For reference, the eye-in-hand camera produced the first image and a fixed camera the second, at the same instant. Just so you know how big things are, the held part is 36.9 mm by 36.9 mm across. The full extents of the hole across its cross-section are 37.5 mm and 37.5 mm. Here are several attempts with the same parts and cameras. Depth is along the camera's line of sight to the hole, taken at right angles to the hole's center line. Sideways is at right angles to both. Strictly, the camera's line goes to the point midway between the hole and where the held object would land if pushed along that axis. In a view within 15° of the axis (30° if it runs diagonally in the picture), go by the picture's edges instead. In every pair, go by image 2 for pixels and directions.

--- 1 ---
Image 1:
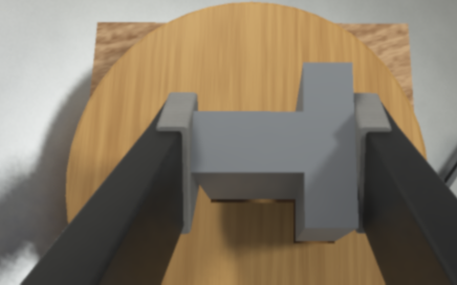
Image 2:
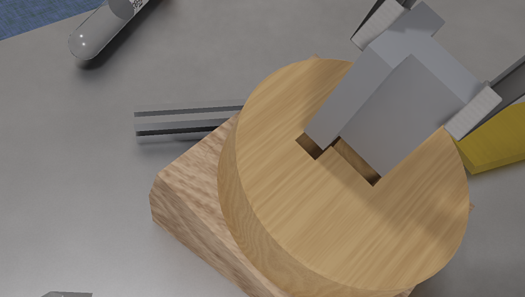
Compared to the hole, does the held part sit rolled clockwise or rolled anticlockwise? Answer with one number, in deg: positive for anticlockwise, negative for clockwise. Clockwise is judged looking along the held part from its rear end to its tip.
0

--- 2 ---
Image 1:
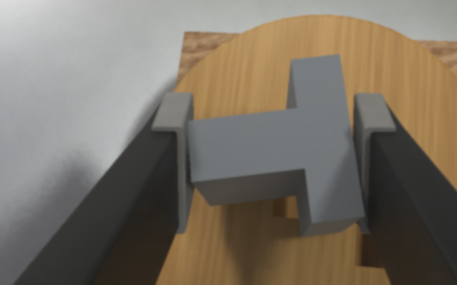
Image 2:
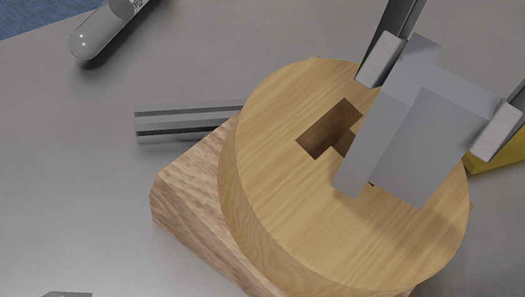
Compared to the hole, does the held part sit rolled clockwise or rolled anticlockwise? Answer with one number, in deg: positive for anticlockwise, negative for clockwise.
+12

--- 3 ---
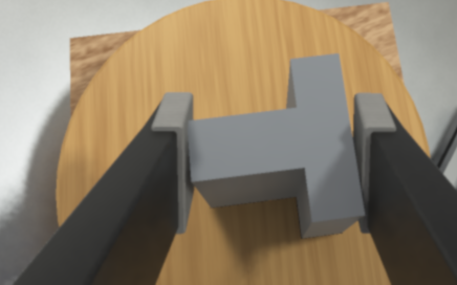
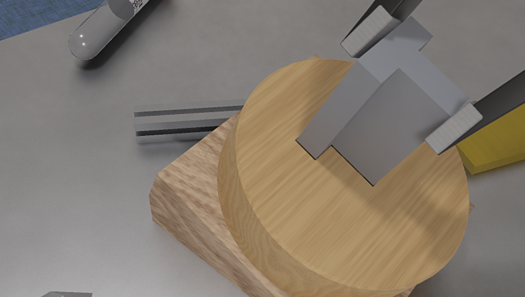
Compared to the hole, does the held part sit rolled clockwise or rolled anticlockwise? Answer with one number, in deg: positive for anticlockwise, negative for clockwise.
0

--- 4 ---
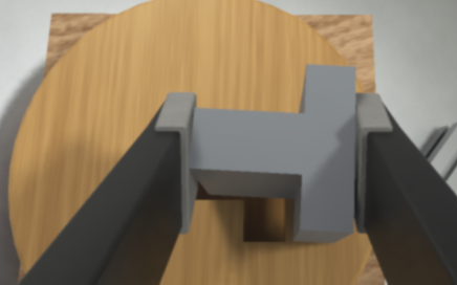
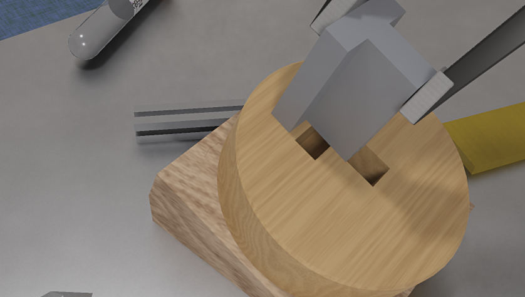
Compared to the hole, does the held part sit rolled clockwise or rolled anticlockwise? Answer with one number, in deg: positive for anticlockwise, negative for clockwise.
-3
